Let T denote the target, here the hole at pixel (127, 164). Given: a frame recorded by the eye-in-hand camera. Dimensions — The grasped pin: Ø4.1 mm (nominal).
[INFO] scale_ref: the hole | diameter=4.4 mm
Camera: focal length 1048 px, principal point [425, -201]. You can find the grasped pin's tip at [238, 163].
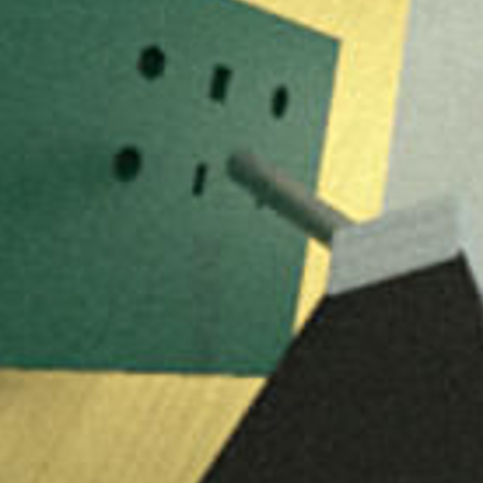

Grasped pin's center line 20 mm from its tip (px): [319, 220]
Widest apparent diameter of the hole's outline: 38 px
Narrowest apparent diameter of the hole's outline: 28 px
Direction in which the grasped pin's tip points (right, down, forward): [-0.60, -0.04, 0.80]
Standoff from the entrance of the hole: 8.6 mm
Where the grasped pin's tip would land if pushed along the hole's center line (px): [192, 160]
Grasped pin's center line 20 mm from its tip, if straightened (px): [359, 171]

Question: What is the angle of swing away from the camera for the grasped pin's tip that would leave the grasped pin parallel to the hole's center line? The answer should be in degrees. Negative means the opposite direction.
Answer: -14

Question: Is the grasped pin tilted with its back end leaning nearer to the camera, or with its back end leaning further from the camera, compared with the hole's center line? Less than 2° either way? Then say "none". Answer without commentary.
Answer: Nearer

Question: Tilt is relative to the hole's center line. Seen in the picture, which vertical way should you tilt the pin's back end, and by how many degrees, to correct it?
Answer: Up, 16°

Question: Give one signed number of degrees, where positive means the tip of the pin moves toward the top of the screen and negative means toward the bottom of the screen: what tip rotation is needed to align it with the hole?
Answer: -16

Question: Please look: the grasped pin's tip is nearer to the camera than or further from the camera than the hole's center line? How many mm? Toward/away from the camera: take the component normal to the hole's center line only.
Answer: Further, 10.6 mm

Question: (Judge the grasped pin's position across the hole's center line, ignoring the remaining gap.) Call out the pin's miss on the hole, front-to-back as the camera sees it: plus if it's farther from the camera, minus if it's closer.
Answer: +10.6 mm
